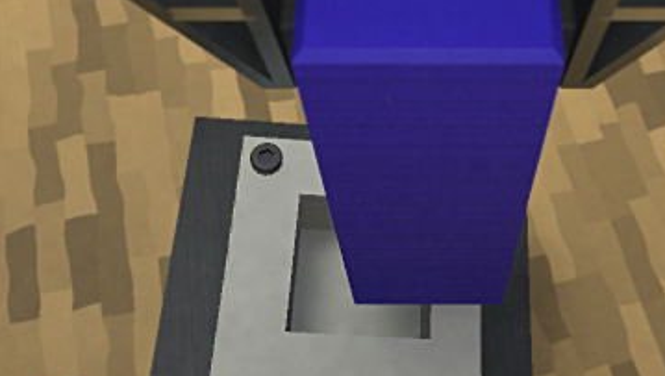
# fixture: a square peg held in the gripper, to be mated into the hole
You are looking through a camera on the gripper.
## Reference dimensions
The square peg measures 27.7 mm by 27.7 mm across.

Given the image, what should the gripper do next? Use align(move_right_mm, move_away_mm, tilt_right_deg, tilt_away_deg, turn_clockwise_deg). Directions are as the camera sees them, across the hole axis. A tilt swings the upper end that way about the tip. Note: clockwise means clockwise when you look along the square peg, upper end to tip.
align(-11.2, -6.4, 6, 2, 2)
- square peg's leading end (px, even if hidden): x=427, y=235
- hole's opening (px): x=362, y=264
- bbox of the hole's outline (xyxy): [285, 193, 433, 339]
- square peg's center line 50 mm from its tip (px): x=427, y=127
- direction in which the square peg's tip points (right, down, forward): [0.00, 0.51, 0.86]
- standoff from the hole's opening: 8 mm
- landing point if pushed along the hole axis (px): x=423, y=247
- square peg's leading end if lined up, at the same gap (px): x=364, y=251
